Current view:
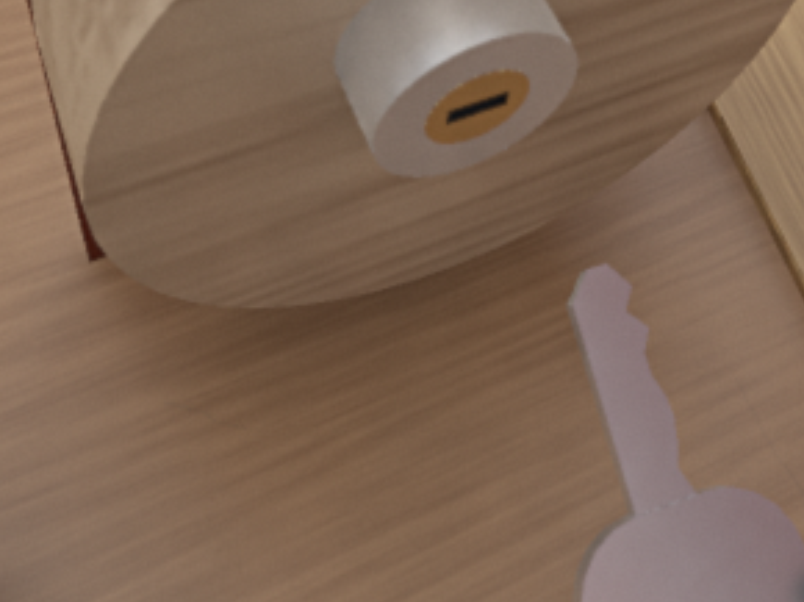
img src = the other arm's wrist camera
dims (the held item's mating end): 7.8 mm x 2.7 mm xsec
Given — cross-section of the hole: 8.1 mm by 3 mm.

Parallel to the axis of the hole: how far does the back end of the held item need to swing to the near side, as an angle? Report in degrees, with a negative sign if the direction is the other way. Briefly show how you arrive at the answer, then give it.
If it were straight, the held item would be seen about 70° from end-on
It's seen about 88° from end-on
Its back end leans 88 - 70 = 18° to the far side, so its tip points to the near side
Final answer: 18
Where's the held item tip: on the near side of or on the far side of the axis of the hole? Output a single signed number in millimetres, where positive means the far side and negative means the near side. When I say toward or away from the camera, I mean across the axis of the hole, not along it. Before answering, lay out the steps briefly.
Tip at (593, 267), hole at (477, 107)
Gap along the axis ≈ 21.9 mm
Pushed straight in, it lands at (508, 110)
Its miss has a component of 17.4 px to the far side
Scale that way ≈ 3.89 px/mm
Offset = 17.4 / 3.89 = 4.5 mm
Final answer: 4.5
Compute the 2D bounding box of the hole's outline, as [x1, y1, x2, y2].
[445, 89, 509, 124]
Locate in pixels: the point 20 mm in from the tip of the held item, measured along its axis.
(652, 459)
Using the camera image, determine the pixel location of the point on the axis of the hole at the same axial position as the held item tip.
(562, 269)
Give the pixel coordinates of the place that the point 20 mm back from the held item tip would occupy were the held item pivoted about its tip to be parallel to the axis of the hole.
(686, 439)
